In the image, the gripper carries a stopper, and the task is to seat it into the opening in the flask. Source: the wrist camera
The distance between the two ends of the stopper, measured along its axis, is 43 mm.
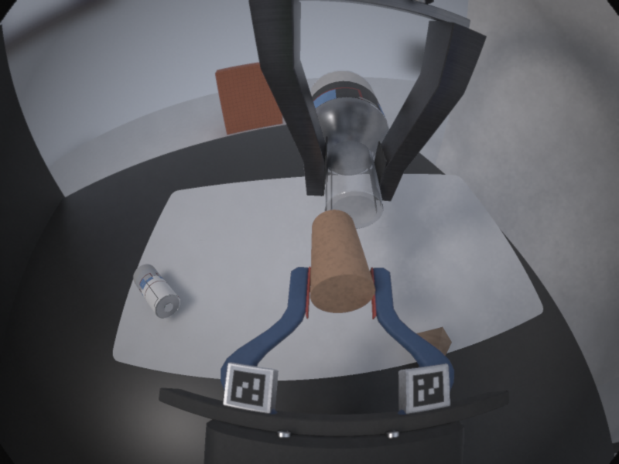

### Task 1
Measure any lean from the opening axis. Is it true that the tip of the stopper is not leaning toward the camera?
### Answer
Yes
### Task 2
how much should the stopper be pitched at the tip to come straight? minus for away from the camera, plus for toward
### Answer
+16°
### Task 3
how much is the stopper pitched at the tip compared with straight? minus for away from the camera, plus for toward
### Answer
-16°
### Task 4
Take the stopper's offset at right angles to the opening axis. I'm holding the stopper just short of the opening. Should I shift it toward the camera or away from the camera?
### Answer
I should shift it toward the camera.
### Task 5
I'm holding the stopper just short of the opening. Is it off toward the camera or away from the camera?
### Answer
It's off away from the camera.
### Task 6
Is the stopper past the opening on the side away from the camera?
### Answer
Yes
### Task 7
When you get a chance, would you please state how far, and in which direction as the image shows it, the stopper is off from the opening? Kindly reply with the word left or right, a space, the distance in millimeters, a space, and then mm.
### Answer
left 11.3 mm
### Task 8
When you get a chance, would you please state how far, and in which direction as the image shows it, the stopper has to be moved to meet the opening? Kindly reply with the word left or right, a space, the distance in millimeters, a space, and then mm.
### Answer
right 11.3 mm
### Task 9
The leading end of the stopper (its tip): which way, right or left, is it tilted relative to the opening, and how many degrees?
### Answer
Left, 6°
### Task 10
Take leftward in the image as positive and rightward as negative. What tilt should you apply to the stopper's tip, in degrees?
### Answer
-6°
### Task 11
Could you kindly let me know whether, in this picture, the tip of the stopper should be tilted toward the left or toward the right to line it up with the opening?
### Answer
The tip should be tilted toward the right.
